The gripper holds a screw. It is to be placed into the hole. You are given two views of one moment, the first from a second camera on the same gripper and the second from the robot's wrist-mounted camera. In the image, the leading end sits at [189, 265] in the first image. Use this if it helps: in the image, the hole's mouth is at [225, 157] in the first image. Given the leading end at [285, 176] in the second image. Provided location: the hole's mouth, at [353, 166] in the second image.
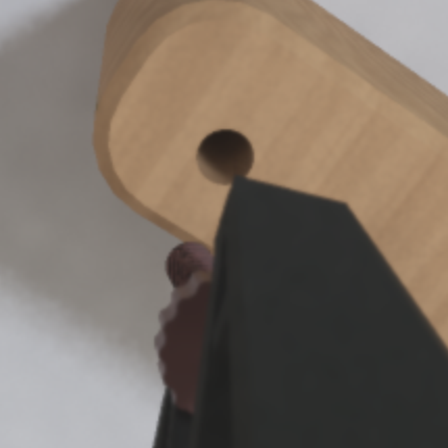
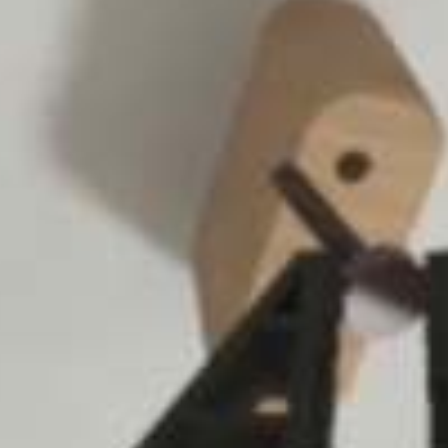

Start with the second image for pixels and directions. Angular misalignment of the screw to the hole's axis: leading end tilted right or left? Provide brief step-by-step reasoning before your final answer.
Leading end at [285, 176]
30 mm back along its center line: [366, 274]
If it were straight, that would be at [318, 278]
The difference has a component of 46.7 px right
At about 7.84 px/mm, that's 46.7 / 7.84 = 6.0 mm
Its rear end leans asin(6.0 / 30) = 12° that way, so its leading end points left
So: Left
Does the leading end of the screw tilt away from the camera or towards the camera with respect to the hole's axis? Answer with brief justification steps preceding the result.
Leading end at [285, 176]
30 mm back along its center line: [366, 274]
If it were straight, that would be at [318, 278]
The difference has a component of 16.1 px away from the camera
At about 6.63 px/mm, that's 16.1 / 6.63 = 2.4 mm
Its rear end leans asin(2.4 / 30) = 5° that way, so its leading end points towards the camera
So: Towards
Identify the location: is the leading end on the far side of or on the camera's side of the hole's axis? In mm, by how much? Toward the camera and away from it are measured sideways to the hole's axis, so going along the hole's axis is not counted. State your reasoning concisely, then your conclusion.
The second image: leading end at [285, 176], hole at [353, 166]
The first image: leading end at [189, 265], hole at [225, 157]
Let g be the gap along the axis, d the offset away from the second image's camera, and s the offset to the right in the second image
s ≈ -10.0 mm
In the second image it looks -2.7 mm out along the axis: 0.46 g + 0.88 d + 0.05 s = -2.7
In the first image it looks -5.5 mm across the axis (right is positive): 0.99 d + 0.14 s = -5.5
Solving: g = 3.1 mm, d = -4.1 mm
So: Camera's side, 4.1 mm
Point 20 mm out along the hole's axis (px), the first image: [238, 226]
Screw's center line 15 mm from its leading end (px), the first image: [206, 294]
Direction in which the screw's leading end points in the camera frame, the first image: [-0.15, -0.21, 0.97]
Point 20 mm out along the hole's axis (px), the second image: [380, 228]
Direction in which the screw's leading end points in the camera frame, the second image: [-0.39, -0.35, 0.85]
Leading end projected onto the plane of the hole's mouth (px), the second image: [282, 167]
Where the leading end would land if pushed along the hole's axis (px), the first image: [188, 253]
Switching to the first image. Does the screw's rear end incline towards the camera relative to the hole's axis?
Yes
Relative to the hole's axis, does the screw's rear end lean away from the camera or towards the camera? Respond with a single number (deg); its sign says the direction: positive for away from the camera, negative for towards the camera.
-11
